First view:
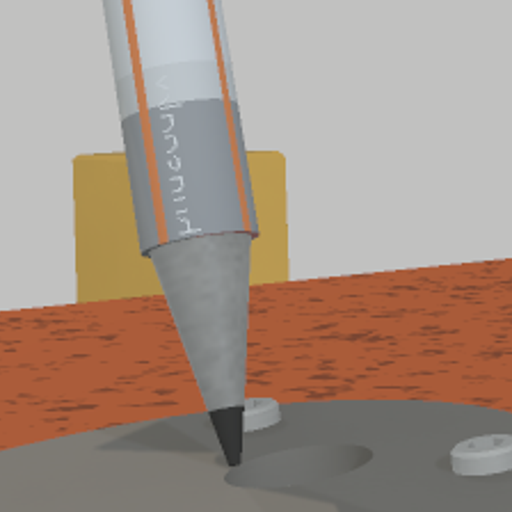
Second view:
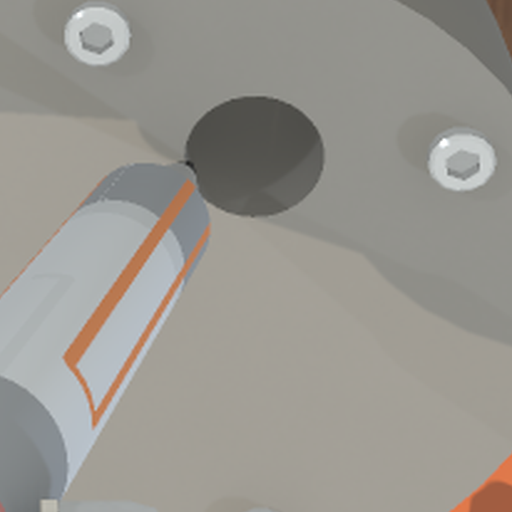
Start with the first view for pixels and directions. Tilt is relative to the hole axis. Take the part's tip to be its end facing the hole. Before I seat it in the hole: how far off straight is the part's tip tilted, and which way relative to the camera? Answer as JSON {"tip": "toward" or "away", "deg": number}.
{"tip": "toward", "deg": 17.4}
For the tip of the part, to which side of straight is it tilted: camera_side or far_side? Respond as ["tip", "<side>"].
["tip", "camera_side"]
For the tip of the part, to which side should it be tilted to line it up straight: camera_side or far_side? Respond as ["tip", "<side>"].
["tip", "far_side"]
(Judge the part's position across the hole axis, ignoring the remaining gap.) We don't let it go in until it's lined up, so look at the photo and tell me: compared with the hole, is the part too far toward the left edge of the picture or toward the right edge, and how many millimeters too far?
Toward the left edge, 6 mm
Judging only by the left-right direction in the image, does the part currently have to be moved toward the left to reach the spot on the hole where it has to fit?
No
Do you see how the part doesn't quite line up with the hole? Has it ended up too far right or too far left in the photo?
It's ended up too far left.
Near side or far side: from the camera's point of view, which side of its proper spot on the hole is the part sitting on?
Far side
